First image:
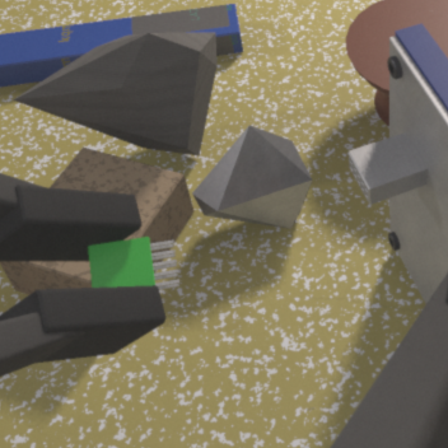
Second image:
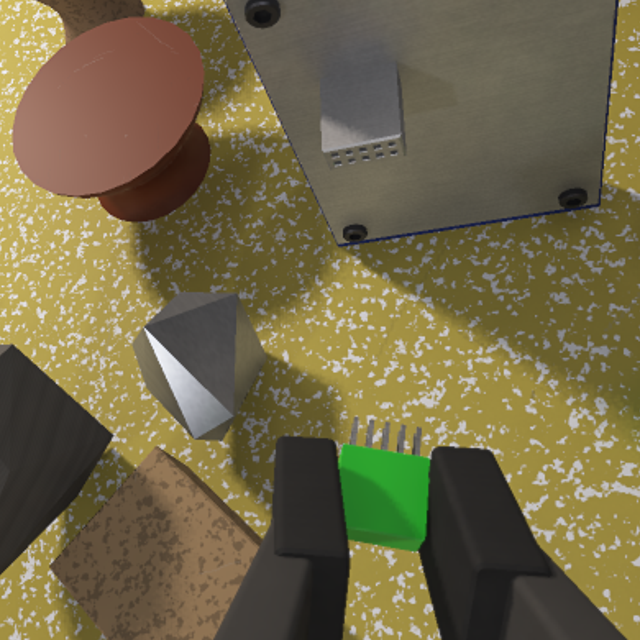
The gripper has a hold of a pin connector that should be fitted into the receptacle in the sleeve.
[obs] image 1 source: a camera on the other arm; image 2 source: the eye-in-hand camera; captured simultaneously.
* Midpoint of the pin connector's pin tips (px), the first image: [176, 263]
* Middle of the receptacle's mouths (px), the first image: [358, 178]
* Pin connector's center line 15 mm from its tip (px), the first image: [110, 274]
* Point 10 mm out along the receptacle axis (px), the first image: [322, 190]
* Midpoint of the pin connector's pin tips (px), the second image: [386, 426]
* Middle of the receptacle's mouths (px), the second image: [364, 154]
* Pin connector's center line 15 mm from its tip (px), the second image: [378, 512]
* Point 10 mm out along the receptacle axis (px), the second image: [366, 201]
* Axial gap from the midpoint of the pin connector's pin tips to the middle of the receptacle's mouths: 4.9 cm
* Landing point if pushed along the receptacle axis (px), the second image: [373, 179]
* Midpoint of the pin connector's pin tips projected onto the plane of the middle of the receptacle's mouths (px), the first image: [359, 197]
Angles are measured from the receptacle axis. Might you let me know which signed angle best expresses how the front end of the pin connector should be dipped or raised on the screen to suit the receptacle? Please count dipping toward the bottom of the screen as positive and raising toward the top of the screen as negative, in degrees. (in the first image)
-11°
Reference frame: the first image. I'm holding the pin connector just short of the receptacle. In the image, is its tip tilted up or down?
Down
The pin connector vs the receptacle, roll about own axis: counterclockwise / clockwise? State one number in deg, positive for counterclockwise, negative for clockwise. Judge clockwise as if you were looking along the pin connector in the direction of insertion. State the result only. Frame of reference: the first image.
-19
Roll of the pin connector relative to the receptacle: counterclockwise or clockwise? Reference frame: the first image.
Clockwise
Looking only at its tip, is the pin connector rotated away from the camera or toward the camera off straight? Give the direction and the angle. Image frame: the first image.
Away from the camera, 4°
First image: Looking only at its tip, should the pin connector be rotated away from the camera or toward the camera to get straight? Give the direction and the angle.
Toward the camera, 4°
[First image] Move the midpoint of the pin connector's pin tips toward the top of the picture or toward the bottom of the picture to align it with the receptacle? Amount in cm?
Up, 0.5 cm
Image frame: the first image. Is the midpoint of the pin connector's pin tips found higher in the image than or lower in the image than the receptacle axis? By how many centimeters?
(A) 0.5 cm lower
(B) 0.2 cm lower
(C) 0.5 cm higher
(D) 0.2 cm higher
A
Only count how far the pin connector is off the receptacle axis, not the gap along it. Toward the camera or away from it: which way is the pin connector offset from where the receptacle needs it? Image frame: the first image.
Away
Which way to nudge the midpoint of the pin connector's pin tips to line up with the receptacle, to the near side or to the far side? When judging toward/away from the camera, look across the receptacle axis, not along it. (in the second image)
Near side
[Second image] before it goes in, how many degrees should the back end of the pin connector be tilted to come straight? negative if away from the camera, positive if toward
-9°
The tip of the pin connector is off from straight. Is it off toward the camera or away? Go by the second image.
away
